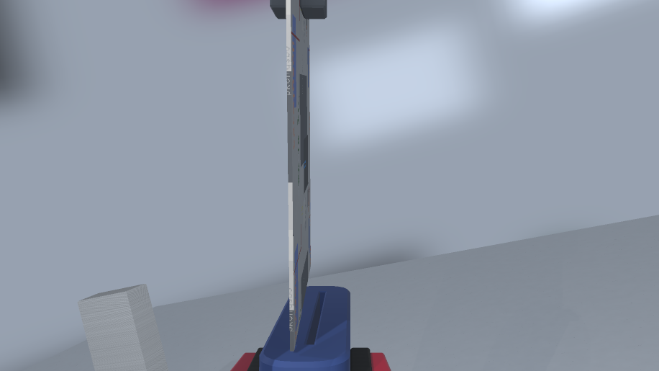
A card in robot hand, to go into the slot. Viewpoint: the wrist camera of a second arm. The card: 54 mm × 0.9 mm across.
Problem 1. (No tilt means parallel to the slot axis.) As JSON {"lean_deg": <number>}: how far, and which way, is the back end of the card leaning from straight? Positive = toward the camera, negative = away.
{"lean_deg": 10}
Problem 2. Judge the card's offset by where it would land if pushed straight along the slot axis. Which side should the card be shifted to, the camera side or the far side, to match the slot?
The far side, 7.7 mm.
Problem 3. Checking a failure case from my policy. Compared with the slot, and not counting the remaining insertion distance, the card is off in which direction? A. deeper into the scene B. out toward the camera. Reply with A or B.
B
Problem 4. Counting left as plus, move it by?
-4.1 mm
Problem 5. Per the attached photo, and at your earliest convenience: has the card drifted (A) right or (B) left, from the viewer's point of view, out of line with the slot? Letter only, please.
B
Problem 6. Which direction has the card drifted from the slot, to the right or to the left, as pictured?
It has drifted to the left.
